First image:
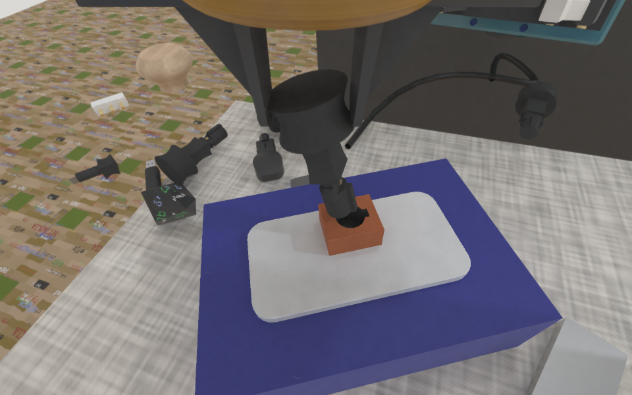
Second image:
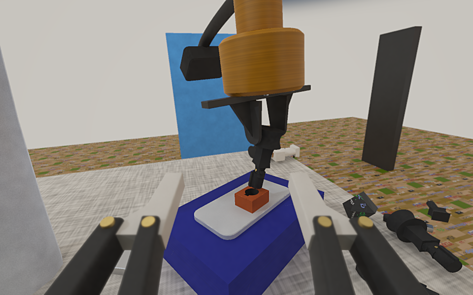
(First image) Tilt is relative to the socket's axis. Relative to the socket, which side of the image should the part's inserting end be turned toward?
Left
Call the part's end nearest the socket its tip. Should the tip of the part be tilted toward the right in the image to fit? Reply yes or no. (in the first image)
no
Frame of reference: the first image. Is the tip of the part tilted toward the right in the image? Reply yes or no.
yes
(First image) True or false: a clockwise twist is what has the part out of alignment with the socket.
True
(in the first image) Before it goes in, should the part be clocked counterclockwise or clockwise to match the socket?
counterclockwise
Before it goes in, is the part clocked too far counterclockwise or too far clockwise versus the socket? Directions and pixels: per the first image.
clockwise
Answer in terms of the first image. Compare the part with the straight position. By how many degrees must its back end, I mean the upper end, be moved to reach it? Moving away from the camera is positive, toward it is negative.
-5°
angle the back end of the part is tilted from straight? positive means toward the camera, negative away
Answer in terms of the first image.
-5°
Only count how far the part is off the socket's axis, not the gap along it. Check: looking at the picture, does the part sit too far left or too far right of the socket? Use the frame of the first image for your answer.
Too far left
